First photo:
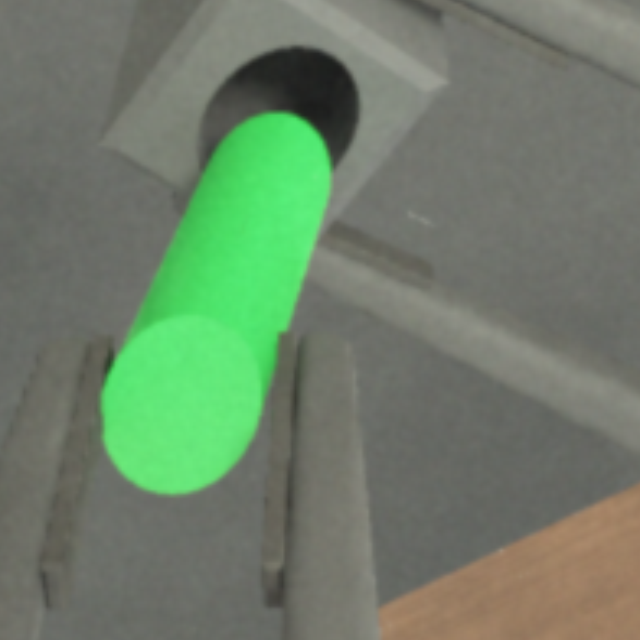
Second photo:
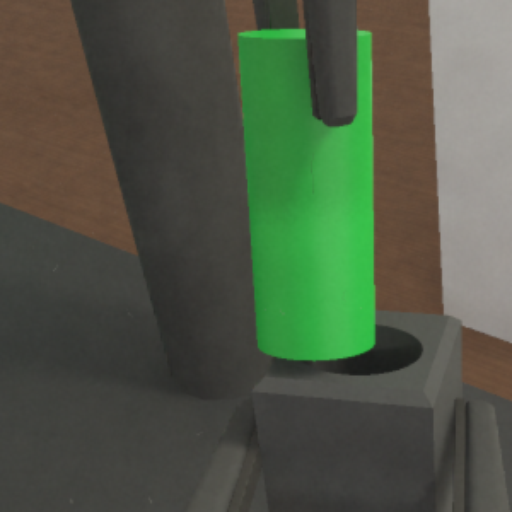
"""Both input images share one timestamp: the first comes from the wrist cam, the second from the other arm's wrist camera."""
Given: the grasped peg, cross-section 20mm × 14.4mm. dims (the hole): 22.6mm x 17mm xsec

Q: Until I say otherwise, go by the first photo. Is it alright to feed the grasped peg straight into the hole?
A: No. Swing the grasped peg's back end 7° right and 4° away from the camera, pivoting on its tip. Roll it 14° clockwise, as seen from its back end. Shift the grasped peg 7.1 mm towards the camera. Then slide it straight in.
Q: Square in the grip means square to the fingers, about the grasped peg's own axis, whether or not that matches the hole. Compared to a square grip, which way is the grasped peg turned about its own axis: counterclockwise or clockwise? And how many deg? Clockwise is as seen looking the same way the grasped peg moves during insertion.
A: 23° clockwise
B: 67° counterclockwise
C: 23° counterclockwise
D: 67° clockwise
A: A
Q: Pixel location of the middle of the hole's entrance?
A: (277, 128)
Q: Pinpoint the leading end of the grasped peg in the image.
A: (264, 189)
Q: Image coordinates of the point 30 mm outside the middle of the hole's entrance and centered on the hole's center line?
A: (265, 260)
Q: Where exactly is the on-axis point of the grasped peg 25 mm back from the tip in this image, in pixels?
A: (228, 284)
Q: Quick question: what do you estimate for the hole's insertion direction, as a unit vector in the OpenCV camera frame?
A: [0.06, -0.52, 0.85]
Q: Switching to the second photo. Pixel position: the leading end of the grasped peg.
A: (316, 343)
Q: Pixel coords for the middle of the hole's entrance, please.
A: (358, 348)
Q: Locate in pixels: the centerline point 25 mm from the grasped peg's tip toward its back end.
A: (310, 200)
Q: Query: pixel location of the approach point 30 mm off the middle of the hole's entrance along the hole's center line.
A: (346, 185)
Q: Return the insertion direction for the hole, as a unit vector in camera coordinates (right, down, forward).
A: [0.04, 0.86, 0.52]
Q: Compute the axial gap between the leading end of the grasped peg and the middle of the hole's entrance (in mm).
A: 2.2
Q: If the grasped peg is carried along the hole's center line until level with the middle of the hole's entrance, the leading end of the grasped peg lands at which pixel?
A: (317, 353)
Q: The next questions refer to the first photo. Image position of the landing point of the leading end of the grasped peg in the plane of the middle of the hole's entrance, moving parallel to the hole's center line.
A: (265, 181)
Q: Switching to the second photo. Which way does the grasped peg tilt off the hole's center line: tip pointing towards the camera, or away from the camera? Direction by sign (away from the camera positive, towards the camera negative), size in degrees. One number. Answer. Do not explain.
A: -7
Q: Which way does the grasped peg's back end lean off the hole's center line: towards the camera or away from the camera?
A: away
